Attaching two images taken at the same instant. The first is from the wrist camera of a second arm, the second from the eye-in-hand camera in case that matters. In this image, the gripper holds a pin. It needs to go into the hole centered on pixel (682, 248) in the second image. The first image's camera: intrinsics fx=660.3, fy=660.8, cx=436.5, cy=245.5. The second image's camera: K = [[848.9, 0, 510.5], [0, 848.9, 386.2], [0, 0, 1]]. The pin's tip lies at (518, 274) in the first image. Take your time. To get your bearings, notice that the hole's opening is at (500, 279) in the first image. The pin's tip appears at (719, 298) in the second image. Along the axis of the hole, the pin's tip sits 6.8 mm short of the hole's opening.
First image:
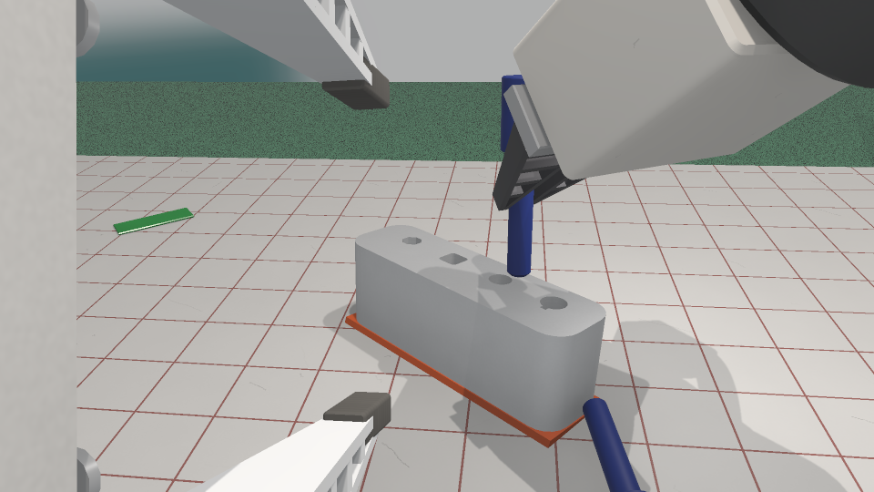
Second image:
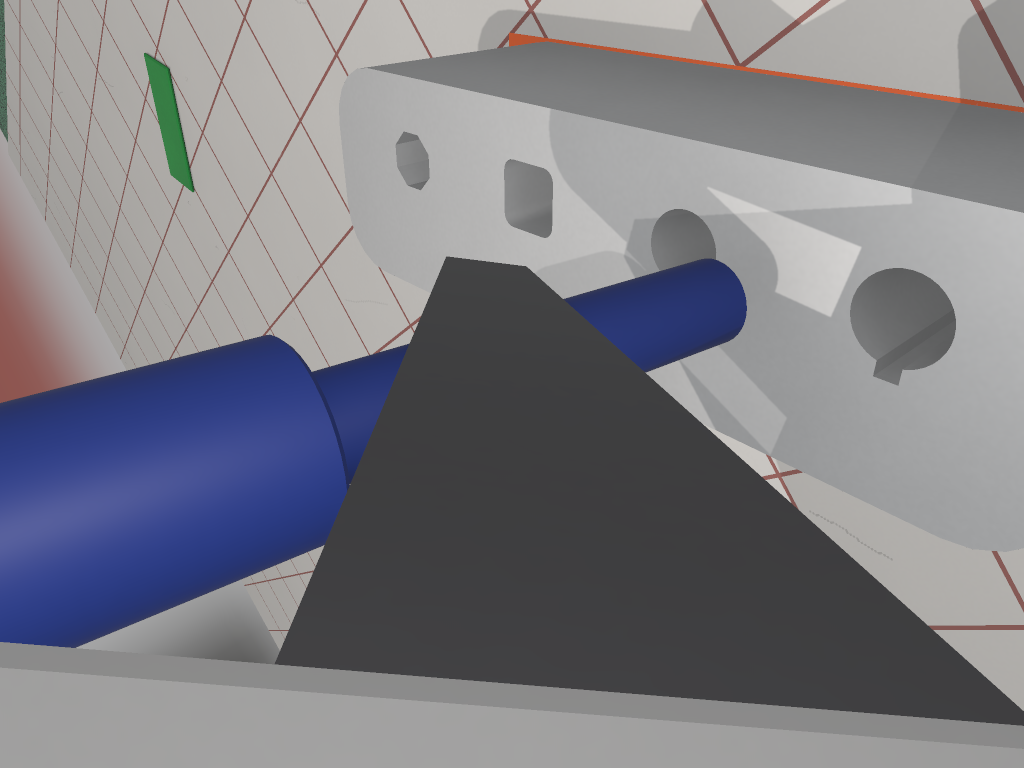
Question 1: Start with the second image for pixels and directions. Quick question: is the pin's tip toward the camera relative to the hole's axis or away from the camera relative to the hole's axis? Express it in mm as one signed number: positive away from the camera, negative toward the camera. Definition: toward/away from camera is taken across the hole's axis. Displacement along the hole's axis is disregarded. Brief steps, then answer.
The second image: leading end at (719, 298), hole at (682, 248)
The first image: leading end at (518, 274), hole at (500, 279)
Let g be the gap along the axis, d the offset away from the second image's camera, and s the offset downward in the second image
s ≈ 7.4 mm
In the second image it looks -2.0 mm out along the axis: 0.65 g + 0.76 d - 0.04 s = -2.0
In the first image it looks 2.7 mm out along the axis: 0.9 g + 0.03 d - 0.43 s = 2.7
Solving: g = 6.8 mm, d = -8.1 mm
Answer: -8.1
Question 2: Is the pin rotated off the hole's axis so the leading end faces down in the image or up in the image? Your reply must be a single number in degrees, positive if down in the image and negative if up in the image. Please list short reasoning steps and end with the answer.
Leading end at (719, 298)
50 mm back along its center line: (330, 428)
If it were straight, that would be at (360, 468)
The difference has a component of 48.3 px up in the image
At about 11.92 px/mm, that's 48.3 / 11.92 = 4.1 mm
Its back end leans asin(4.1 / 50) = 5° that way, so its leading end points down in the image
Answer: 5
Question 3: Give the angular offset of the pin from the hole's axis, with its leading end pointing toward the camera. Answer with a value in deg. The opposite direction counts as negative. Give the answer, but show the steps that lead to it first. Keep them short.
Leading end at (719, 298)
50 mm back along its center line: (330, 428)
If it were straight, that would be at (360, 468)
The difference has a component of 12.9 px away from the camera
At about 4.93 px/mm, that's 12.9 / 4.93 = 2.6 mm
Its back end leans asin(2.6 / 50) = 3° that way, so its leading end points toward the camera
Answer: 3
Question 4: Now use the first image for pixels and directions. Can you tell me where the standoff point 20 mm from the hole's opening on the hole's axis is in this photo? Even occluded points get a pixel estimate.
(503, 237)
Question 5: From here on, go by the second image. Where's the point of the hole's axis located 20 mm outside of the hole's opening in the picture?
(574, 291)
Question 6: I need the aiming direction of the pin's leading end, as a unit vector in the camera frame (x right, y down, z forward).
[0.80, -0.28, 0.54]
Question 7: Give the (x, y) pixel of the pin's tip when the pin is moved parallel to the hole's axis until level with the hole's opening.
(753, 282)
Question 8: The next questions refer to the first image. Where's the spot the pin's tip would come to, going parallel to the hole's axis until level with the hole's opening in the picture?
(517, 288)
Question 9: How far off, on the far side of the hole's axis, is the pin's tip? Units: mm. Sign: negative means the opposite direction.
-7.8
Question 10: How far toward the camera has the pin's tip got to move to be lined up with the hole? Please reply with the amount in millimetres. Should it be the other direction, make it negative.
-7.8
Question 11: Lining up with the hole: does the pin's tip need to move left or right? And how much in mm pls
left, 7.7 mm
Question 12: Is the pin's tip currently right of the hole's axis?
yes
